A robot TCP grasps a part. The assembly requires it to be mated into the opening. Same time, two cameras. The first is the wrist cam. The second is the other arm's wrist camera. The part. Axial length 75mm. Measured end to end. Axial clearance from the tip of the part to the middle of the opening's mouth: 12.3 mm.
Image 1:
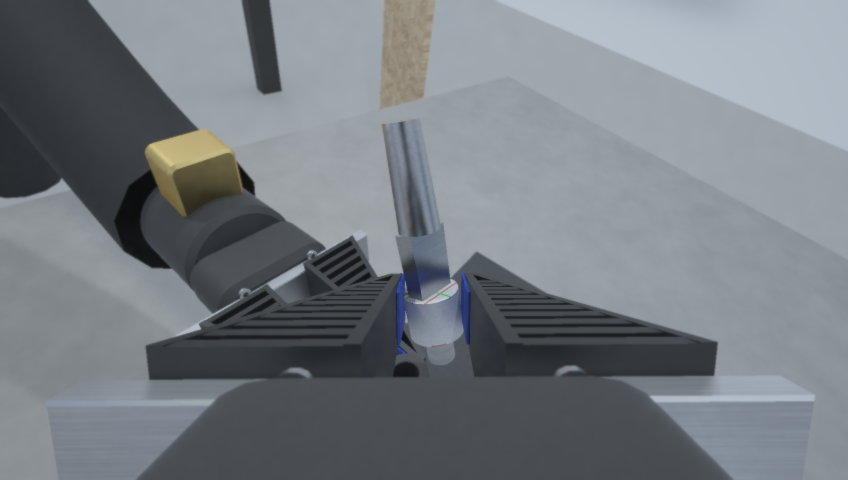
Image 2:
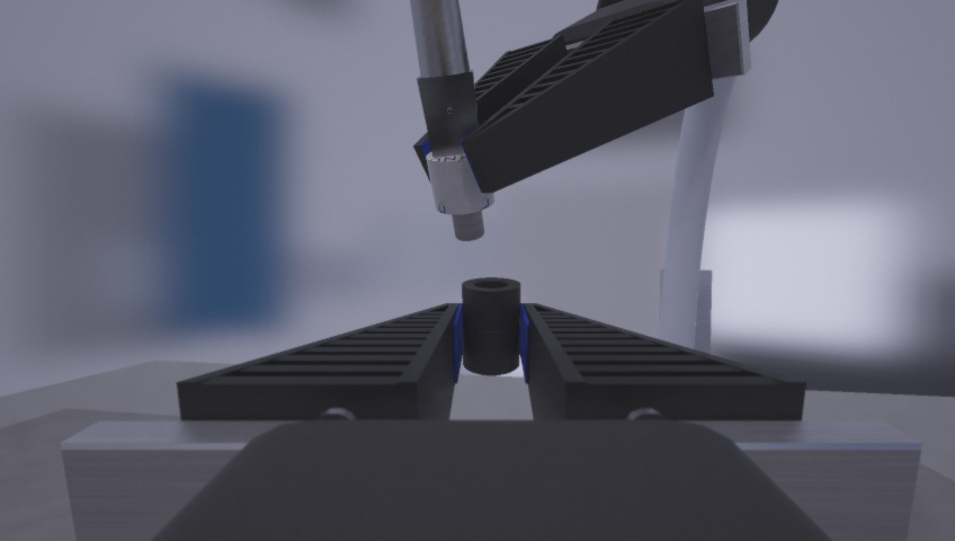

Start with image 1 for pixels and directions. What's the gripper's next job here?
Tilt the part's rear end 8° right and 17° towards the camera, pivoting on its tip. Move the part 12.6 mm left and 3.1 mm away from the camera. Then guide it straight in.
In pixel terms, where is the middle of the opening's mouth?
(405, 372)
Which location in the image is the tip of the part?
(441, 356)
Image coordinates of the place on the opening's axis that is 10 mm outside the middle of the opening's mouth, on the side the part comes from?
(404, 355)
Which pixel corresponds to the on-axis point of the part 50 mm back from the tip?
(416, 212)
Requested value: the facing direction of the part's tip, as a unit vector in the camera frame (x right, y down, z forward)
[0.15, 0.93, 0.35]
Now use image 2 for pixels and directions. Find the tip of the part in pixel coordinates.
(470, 235)
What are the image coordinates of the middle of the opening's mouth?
(491, 283)
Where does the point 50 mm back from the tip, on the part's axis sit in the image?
(441, 50)
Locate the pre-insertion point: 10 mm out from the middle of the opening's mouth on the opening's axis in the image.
(491, 248)
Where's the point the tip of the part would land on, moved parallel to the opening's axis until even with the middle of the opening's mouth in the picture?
(470, 275)
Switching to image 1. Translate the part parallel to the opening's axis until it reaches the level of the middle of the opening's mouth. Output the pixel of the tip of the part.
(441, 378)
